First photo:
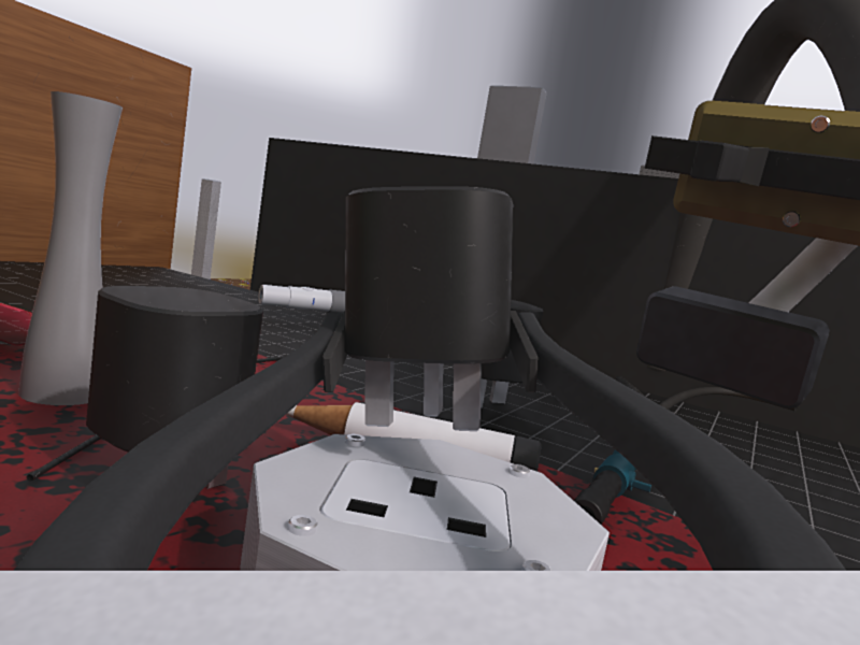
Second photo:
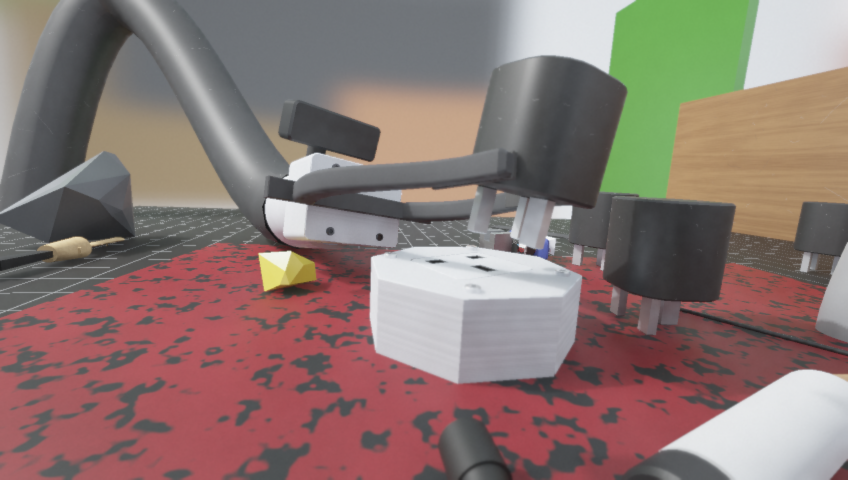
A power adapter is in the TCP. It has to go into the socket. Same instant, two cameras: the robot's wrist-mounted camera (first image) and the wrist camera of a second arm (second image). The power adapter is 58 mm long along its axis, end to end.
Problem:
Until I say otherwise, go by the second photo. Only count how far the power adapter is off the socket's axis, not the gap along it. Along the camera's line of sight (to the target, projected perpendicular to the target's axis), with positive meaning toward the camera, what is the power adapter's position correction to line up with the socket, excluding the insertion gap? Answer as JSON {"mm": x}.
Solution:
{"mm": -13}
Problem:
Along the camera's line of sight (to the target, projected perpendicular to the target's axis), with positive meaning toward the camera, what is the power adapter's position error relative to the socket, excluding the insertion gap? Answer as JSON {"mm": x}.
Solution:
{"mm": 13}
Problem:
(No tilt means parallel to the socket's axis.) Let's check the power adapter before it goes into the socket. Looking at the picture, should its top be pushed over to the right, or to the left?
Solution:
Left
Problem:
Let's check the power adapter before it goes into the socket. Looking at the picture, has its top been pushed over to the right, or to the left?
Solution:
Right
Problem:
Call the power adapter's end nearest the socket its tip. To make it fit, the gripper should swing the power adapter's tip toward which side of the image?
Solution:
Right
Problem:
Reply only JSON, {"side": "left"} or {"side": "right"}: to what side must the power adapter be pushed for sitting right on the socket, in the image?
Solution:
{"side": "left"}
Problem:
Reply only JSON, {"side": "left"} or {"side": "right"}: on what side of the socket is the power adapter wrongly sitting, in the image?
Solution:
{"side": "right"}
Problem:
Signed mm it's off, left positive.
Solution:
-16 mm
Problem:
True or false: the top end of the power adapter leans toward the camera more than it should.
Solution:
False
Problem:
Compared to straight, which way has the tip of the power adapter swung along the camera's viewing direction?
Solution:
Toward the camera
